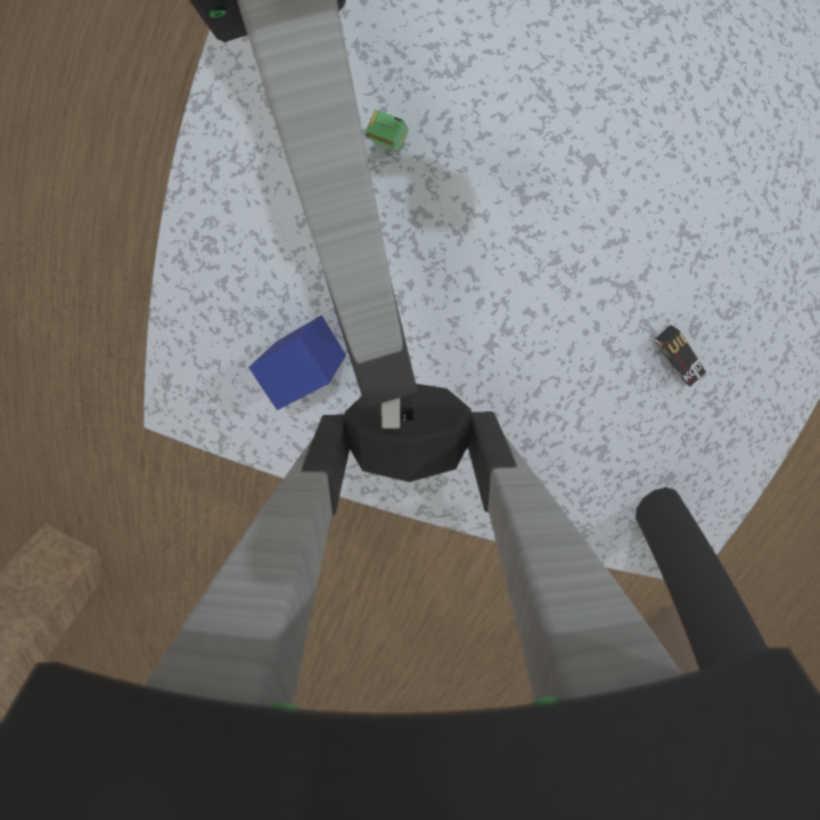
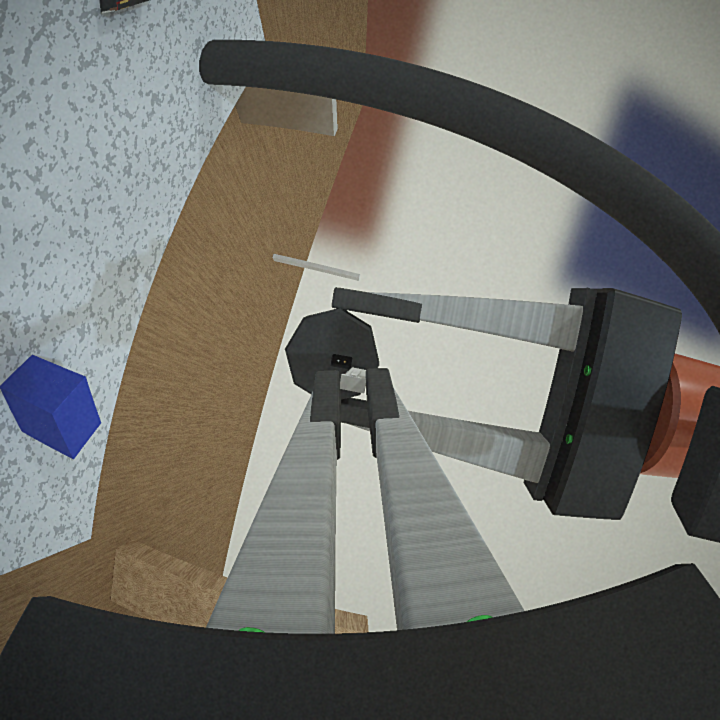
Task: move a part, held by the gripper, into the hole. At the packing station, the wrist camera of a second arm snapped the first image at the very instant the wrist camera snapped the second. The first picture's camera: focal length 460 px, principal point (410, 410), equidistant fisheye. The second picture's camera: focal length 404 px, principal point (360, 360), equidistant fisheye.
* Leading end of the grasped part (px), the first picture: (391, 423)
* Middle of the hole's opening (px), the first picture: (404, 413)
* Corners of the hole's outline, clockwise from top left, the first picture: (395, 407), (412, 407), (413, 420), (395, 420)
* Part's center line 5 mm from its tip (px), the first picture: (390, 408)
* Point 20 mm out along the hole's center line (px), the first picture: (403, 359)
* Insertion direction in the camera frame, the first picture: [0.01, 0.88, 0.47]
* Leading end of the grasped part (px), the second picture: (360, 374)
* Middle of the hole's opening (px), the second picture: (341, 361)
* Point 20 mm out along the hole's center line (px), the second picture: (338, 370)
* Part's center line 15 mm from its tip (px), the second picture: (354, 381)
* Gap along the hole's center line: 2 mm
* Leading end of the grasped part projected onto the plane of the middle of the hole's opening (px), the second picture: (360, 373)
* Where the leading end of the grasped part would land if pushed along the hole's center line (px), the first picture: (391, 428)

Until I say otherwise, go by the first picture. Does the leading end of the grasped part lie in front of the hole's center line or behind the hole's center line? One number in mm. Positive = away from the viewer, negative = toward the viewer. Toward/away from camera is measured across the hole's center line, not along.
-10

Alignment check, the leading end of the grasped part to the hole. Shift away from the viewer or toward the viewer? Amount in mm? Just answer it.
10 mm away

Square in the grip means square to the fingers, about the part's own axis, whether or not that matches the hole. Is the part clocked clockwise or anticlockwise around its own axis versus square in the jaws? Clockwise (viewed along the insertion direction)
Clockwise

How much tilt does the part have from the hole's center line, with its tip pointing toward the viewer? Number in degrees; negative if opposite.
+8

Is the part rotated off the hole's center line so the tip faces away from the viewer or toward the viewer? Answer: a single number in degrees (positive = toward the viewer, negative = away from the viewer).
+8
